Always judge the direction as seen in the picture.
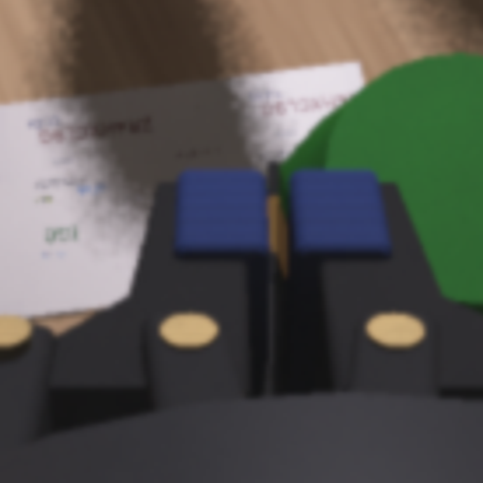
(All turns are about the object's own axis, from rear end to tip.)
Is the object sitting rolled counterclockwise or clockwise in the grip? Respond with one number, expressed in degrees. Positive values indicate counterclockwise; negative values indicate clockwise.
+10
